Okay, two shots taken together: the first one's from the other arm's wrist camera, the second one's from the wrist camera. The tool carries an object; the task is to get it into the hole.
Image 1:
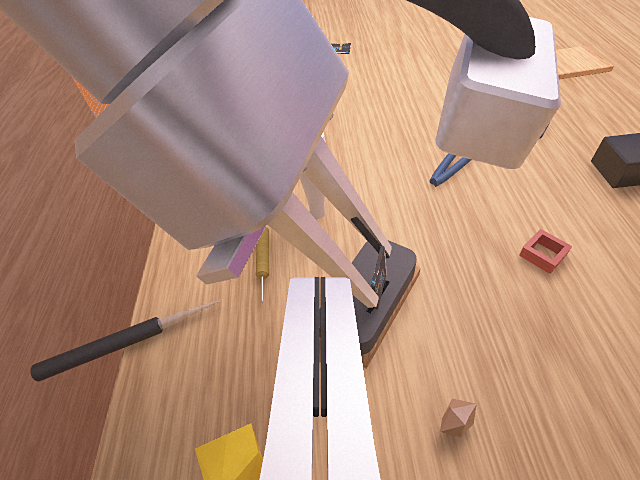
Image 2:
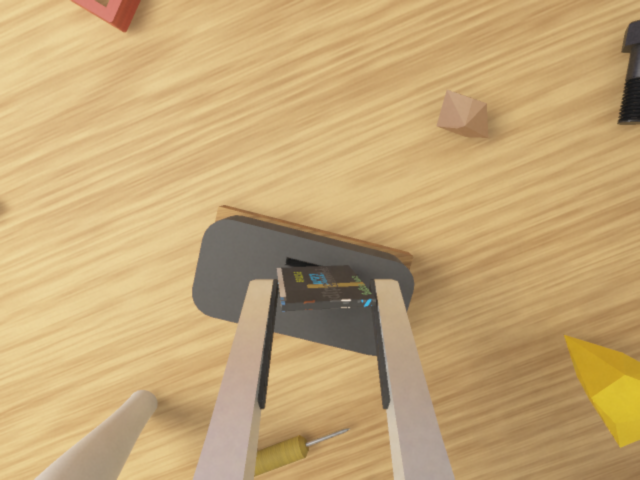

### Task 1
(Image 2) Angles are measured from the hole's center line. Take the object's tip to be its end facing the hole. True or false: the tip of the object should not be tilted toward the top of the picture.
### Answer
True

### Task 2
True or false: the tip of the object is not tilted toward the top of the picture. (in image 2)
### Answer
False

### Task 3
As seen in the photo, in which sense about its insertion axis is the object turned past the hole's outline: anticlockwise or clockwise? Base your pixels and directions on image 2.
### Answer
anticlockwise

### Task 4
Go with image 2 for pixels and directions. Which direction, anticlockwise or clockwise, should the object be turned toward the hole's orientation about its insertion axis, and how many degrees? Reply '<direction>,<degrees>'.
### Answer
clockwise,14

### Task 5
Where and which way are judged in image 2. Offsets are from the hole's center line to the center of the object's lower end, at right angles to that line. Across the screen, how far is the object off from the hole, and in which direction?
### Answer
2.8 mm to the left

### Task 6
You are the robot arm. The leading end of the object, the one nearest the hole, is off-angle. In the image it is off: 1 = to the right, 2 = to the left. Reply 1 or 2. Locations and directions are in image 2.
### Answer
2

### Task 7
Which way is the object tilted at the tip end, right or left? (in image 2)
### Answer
Left

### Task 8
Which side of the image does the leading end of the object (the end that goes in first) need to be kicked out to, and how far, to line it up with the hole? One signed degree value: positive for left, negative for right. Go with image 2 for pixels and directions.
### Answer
-9°

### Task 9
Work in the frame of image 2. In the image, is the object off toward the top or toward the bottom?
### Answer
Top

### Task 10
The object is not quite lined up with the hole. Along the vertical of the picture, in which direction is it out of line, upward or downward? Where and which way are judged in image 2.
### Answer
Upward
